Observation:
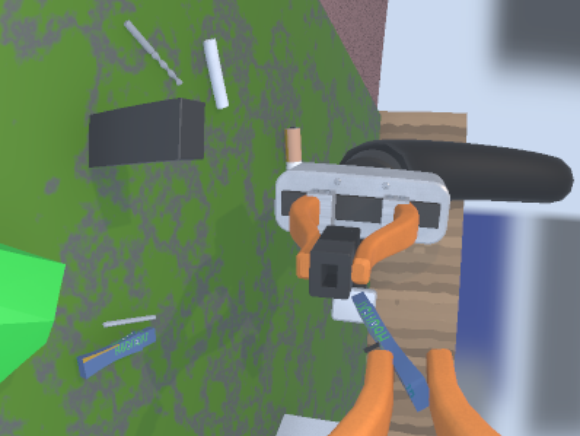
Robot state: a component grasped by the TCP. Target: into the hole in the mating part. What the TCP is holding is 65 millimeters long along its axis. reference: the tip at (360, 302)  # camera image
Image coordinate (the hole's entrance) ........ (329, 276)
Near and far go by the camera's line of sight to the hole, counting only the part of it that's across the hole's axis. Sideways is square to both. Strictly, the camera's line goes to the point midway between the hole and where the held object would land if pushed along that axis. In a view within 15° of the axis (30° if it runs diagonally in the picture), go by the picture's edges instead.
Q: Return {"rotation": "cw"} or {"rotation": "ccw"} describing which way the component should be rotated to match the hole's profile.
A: {"rotation": "cw"}
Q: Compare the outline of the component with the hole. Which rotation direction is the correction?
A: Clockwise
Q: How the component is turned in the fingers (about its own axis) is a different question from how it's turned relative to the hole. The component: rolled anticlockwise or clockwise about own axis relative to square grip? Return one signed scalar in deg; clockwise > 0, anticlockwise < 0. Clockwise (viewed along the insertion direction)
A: -18
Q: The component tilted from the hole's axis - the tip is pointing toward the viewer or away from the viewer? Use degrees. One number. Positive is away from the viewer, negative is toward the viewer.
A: 8
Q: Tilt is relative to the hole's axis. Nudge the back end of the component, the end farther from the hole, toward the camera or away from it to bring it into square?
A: Away from it
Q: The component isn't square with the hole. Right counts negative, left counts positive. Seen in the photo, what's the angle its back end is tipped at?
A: -19°
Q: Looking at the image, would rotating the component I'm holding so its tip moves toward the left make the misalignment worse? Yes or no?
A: Yes
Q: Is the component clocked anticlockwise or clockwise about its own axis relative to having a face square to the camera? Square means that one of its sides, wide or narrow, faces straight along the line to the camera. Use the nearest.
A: Clockwise
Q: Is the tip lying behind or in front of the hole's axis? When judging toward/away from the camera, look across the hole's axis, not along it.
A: Behind
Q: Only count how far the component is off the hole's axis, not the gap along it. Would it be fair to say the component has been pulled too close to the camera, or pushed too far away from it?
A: pushed
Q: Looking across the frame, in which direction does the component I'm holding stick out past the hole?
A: To the right.
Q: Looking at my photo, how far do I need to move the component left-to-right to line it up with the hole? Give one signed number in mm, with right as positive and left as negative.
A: -15.9 mm
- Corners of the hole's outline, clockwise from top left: (321, 263), (337, 265), (336, 287), (321, 286)
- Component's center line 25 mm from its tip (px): (378, 330)
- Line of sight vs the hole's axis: 25 deg
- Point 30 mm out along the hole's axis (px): (315, 309)
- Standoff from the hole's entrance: 5.3 mm
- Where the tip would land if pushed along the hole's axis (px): (361, 296)
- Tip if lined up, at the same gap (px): (327, 281)
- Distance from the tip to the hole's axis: 16.5 mm
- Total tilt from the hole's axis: 21 deg
